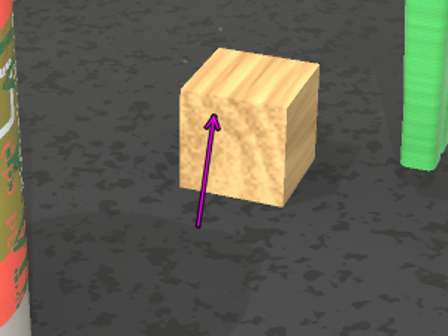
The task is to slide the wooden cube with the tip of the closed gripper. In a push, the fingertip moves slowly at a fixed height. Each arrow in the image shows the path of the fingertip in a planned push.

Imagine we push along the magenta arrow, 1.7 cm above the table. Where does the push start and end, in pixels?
From (198, 226) to (214, 116)

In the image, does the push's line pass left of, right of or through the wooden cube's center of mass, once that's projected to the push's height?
Left of it

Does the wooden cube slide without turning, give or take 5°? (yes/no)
no
